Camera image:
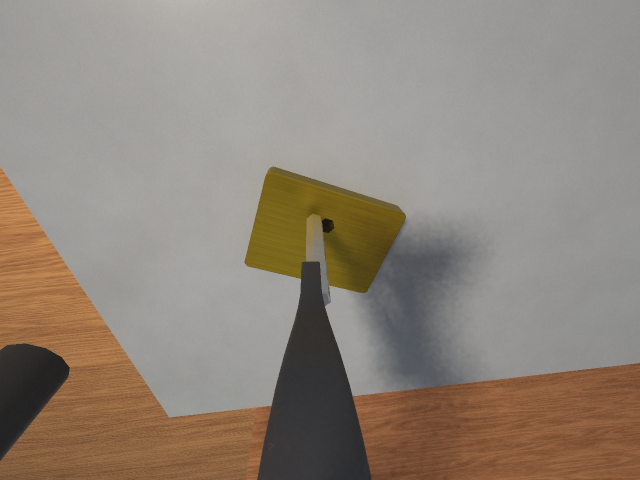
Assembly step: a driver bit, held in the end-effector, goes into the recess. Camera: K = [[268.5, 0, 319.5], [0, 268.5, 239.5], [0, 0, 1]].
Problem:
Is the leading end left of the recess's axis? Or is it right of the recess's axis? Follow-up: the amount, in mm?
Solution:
left, 6 mm

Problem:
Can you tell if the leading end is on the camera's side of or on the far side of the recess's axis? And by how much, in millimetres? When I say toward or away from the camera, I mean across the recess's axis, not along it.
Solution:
camera's side, 8 mm

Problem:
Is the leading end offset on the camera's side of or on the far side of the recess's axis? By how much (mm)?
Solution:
camera's side, 8 mm

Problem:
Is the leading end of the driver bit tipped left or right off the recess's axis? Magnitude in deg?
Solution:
right, 1 degree
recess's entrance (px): [326, 225]
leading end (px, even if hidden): [314, 220]
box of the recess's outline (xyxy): [318, 218, 334, 232]
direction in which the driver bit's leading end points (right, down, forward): [-0.04, -0.48, 0.88]
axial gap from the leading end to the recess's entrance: 7 mm
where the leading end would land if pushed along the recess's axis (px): [313, 215]
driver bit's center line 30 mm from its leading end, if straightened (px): [317, 248]
